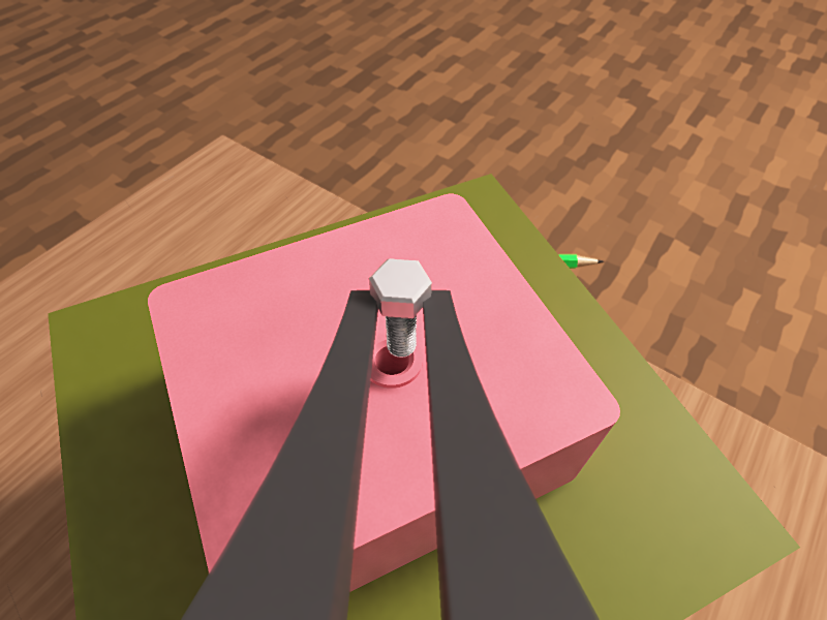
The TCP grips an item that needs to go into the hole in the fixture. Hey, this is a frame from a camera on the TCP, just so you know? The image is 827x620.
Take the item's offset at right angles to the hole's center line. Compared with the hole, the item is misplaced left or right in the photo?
Right

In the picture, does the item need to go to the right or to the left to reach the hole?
It needs to go to the left.
